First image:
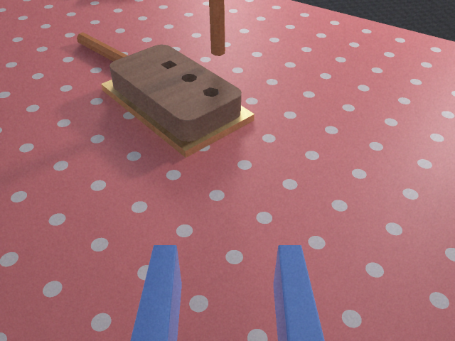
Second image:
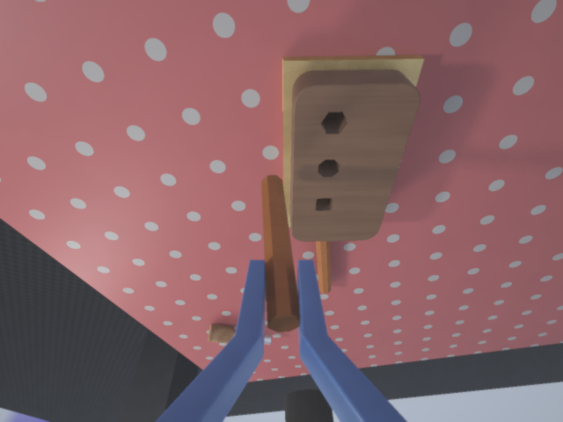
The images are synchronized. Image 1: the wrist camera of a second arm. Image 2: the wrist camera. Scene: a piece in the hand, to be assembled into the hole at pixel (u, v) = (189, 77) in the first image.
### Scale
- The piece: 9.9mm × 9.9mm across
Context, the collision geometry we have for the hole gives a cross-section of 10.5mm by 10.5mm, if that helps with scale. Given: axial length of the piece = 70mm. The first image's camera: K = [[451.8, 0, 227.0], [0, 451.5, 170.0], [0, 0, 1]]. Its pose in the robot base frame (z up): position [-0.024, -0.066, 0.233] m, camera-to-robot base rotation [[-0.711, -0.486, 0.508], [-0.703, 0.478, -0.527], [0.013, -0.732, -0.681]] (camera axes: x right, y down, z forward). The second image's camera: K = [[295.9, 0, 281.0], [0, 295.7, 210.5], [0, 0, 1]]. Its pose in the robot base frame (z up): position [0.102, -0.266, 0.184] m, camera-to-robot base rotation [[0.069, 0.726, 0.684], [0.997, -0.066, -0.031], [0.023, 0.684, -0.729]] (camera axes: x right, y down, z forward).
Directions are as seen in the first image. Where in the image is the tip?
x=218, y=52
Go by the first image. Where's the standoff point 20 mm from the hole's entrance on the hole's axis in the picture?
x=187, y=52
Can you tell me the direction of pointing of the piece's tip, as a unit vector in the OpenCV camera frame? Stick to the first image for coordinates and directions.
[0.01, 0.69, 0.72]
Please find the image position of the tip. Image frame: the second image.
x=271, y=183
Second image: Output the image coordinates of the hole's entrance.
x=328, y=168
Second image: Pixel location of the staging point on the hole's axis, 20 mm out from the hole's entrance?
x=334, y=194
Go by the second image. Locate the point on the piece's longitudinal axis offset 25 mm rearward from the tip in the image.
x=275, y=219
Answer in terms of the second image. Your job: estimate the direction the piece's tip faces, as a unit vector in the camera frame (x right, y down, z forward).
[-0.08, -0.66, 0.74]
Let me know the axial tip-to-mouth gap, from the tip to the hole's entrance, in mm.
9
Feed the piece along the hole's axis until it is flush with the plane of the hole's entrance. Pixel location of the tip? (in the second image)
x=271, y=171
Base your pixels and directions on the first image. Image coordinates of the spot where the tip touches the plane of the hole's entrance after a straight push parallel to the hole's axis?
x=218, y=64
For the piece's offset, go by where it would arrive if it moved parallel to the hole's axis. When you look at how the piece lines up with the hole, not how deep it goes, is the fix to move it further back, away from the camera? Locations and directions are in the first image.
No
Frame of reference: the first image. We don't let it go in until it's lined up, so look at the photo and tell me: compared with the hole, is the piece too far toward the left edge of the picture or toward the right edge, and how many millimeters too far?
Toward the right edge, 21 mm
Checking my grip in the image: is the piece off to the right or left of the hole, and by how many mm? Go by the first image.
Right, 21 mm
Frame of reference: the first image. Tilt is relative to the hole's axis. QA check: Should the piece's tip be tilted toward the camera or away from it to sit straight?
The tip should be tilted 3° toward the camera.
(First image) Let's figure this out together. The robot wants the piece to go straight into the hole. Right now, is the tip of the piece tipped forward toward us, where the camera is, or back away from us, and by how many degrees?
Back away from us, 3 degrees.
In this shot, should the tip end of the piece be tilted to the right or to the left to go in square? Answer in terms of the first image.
It should be tilted to the left.
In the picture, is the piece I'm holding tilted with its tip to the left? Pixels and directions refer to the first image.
No
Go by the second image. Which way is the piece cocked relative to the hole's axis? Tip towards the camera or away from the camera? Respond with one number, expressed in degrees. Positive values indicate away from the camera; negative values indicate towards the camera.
1
